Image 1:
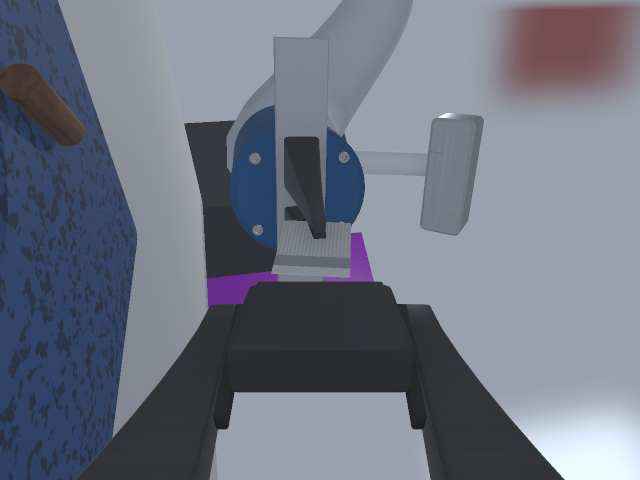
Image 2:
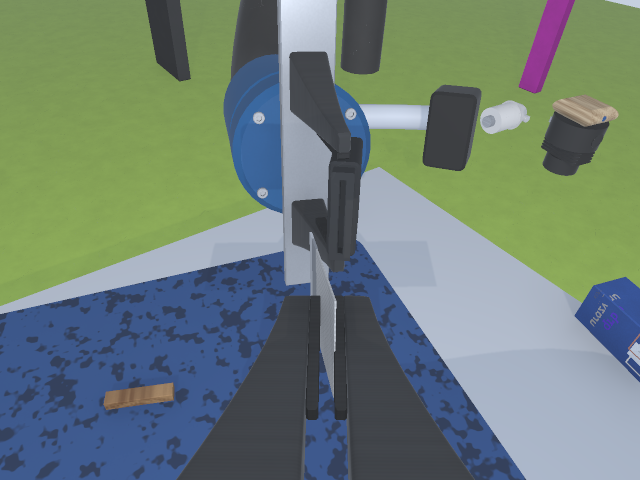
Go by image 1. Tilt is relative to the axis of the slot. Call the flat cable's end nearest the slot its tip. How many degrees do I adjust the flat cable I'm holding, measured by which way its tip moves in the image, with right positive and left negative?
3°
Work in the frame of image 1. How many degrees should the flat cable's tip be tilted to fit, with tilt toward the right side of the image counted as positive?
3°
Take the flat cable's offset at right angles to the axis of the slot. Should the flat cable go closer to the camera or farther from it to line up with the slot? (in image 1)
Closer
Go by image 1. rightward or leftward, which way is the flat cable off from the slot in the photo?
leftward
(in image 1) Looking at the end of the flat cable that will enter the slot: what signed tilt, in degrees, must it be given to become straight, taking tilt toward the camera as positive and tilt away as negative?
16°
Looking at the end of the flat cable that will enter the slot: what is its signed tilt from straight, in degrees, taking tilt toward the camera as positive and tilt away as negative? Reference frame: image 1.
-16°
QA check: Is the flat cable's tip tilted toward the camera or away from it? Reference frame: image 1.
The tip is tilted 16° away from the camera.
